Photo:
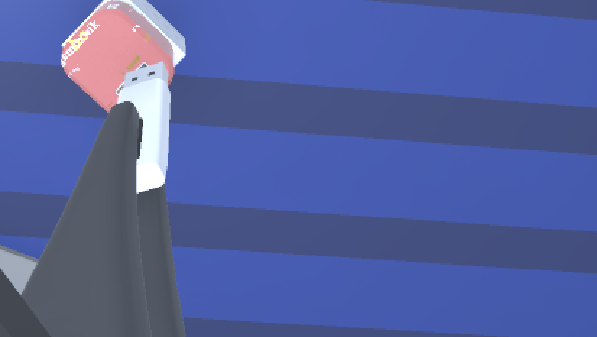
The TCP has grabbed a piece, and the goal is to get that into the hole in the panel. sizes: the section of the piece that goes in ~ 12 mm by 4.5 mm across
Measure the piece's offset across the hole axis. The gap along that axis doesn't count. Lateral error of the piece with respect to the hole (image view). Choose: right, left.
Right
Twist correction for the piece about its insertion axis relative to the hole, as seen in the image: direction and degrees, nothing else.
counterclockwise 25.1°
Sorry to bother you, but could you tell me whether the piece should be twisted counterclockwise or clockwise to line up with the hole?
Counterclockwise
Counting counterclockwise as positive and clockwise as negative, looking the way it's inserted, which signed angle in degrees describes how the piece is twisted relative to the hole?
-25.1°
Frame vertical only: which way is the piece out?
Toward the top
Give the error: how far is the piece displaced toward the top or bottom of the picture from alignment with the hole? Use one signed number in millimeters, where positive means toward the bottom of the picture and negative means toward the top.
-3.6 mm
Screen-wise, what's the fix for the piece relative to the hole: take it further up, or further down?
Take it further down on the screen.
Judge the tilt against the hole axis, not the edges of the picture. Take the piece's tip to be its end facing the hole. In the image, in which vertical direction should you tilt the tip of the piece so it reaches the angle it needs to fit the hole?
Down
